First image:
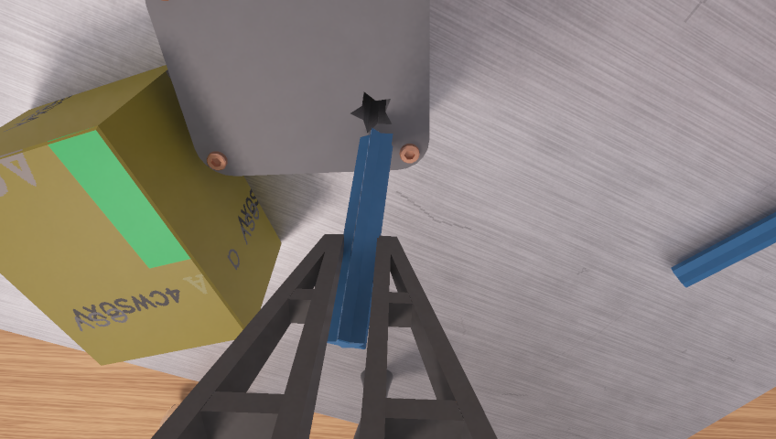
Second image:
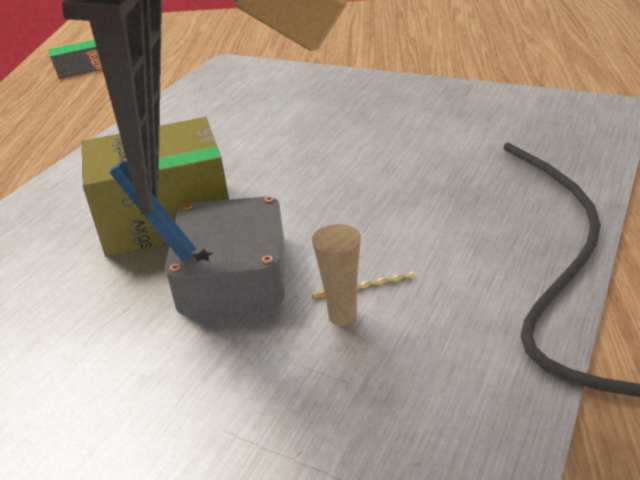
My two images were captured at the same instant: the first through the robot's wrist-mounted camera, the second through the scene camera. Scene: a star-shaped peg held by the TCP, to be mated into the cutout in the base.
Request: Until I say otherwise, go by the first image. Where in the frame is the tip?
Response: [378, 138]
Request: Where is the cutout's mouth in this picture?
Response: [372, 112]
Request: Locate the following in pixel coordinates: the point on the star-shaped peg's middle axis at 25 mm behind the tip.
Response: [365, 222]
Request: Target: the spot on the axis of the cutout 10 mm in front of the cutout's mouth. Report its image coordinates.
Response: [371, 129]
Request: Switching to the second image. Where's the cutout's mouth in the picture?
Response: [202, 255]
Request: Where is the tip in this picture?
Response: [188, 254]
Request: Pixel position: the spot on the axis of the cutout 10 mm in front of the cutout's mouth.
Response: [198, 239]
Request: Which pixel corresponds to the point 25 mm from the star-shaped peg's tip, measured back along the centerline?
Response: [156, 215]
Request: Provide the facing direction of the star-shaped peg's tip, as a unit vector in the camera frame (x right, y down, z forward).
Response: [0.53, 0.75, 0.40]
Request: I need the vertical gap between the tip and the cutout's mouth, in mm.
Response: 2.2
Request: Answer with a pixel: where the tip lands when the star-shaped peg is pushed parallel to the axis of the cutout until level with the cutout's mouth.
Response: [189, 258]
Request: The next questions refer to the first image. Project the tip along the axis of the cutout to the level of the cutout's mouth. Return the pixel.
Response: [378, 134]
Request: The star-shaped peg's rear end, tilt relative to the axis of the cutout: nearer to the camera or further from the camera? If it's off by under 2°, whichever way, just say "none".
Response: Further
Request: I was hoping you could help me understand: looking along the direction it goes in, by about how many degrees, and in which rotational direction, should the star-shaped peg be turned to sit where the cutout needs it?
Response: 4.3° counterclockwise
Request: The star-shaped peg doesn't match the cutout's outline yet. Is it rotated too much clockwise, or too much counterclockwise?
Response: It's rotated too much clockwise.
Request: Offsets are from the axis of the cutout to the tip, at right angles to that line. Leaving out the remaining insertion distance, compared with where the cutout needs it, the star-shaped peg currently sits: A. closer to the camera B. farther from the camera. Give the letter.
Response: B
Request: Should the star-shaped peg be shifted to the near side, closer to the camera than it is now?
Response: Yes
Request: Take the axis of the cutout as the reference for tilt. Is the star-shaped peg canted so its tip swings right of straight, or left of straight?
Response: Right
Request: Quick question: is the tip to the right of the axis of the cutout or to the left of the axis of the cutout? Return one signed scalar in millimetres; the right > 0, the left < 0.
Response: 2.1
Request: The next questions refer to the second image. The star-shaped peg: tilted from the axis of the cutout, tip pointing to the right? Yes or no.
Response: Yes
